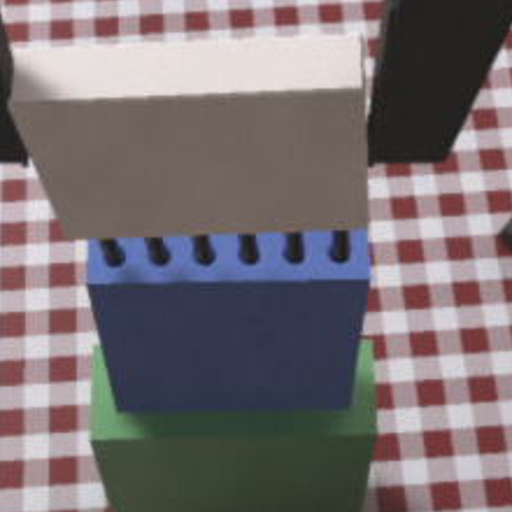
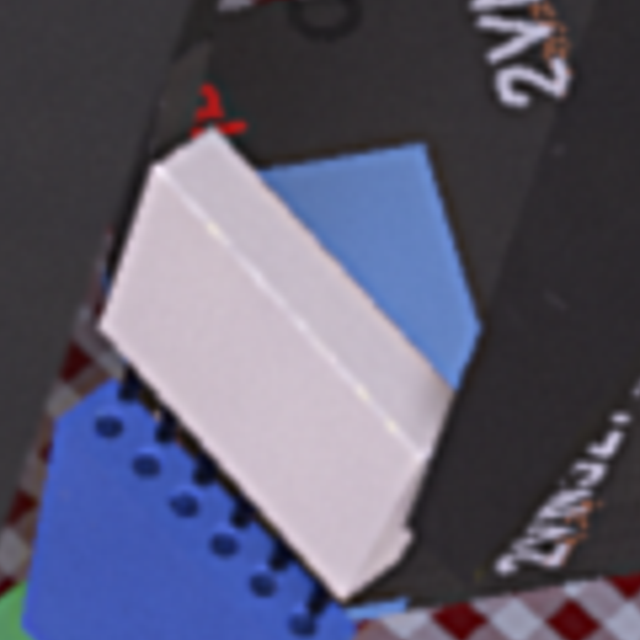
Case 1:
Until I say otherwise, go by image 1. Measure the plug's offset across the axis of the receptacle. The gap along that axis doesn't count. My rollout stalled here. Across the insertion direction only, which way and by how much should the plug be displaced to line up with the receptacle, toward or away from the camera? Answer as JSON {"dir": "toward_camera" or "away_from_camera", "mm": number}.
{"dir": "away_from_camera", "mm": 1}

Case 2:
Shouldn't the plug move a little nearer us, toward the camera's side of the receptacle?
No

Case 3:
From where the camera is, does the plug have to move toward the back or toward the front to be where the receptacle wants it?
back

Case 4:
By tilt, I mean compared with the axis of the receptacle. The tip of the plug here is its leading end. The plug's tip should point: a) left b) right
a

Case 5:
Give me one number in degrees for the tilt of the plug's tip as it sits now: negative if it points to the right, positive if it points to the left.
-5°
